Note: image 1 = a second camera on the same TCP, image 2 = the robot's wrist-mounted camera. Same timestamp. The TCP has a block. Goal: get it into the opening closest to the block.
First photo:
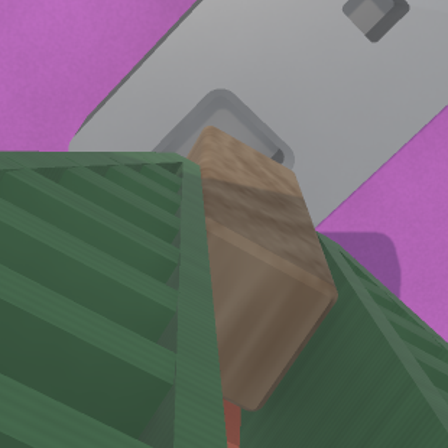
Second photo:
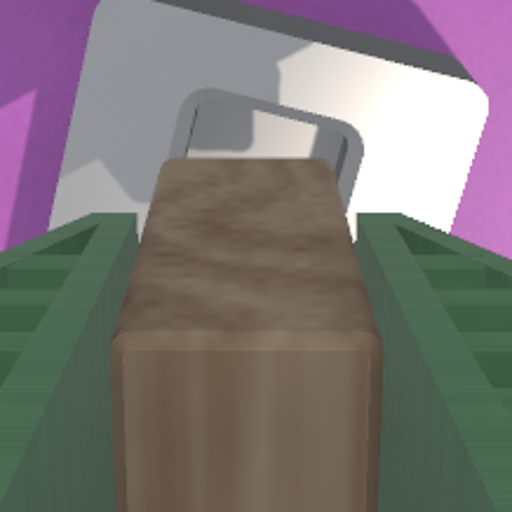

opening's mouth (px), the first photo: [221, 161]
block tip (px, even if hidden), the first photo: [226, 190]
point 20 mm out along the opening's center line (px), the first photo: [226, 200]
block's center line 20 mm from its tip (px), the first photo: [227, 239]
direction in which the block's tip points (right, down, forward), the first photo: [0.00, -0.27, 0.96]
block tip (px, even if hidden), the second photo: [246, 236]
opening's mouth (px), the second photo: [255, 192]
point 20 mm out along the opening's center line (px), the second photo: [247, 255]
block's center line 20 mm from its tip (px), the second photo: [246, 319]
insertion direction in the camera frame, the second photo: [0.05, -0.27, 0.96]
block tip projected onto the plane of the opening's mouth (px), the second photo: [252, 191]
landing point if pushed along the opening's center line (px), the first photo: [222, 162]
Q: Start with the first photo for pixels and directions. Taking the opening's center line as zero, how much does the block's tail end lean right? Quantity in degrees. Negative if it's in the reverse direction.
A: -2
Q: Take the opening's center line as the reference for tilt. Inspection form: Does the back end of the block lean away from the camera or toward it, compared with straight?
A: The back end leans 2° toward the camera.
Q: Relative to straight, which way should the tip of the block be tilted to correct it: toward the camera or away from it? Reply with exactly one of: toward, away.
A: toward
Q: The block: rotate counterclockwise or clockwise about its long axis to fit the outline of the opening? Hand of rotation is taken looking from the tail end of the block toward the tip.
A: clockwise
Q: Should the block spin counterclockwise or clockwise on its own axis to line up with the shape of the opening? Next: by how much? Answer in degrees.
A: 14° clockwise
